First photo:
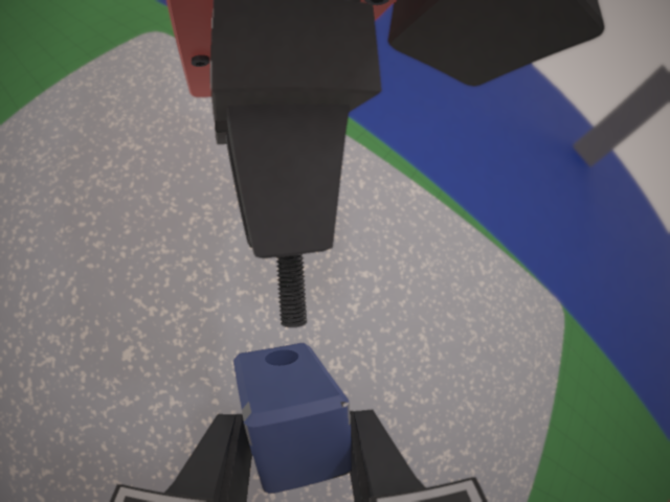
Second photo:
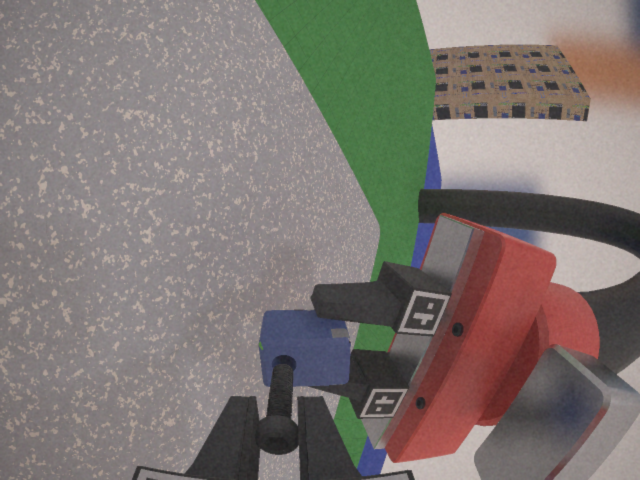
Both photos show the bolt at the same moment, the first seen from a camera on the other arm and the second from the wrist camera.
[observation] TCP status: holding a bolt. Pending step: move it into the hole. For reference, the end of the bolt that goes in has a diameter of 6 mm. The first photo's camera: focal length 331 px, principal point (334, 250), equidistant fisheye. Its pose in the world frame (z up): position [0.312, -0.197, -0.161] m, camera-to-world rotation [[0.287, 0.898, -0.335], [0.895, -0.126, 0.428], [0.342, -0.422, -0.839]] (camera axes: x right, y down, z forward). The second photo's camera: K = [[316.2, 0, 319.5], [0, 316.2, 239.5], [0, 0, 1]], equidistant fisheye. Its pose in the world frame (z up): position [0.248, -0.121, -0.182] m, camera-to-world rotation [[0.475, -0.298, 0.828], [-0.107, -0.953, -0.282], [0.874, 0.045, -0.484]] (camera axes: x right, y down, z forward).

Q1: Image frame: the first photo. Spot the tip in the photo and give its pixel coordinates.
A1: (293, 323)

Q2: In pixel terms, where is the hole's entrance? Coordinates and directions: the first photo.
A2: (281, 357)

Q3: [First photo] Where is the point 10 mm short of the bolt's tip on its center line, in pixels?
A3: (290, 278)

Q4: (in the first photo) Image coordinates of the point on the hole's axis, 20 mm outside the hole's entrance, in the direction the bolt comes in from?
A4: (271, 269)

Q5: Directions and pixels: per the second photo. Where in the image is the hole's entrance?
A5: (284, 364)

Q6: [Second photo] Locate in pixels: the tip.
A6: (283, 371)

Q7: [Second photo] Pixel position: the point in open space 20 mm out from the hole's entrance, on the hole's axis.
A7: (282, 412)

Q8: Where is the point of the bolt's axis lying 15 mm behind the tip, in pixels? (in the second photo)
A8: (279, 408)

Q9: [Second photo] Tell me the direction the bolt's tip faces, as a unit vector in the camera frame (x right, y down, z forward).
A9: [-0.04, -0.24, 0.97]

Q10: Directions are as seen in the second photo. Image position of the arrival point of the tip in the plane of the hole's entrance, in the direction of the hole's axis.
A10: (283, 355)

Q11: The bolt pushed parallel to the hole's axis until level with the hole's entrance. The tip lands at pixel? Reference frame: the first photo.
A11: (297, 354)

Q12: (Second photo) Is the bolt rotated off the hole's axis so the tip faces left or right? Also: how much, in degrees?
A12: 2.1 degrees right

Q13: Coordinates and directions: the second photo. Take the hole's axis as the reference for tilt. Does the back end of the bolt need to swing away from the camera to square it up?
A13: Yes

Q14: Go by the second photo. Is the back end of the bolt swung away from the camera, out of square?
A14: No

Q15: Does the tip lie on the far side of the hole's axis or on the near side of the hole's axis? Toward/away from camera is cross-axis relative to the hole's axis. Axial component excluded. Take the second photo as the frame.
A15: Near side

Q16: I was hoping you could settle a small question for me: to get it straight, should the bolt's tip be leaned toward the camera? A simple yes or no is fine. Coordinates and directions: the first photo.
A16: No
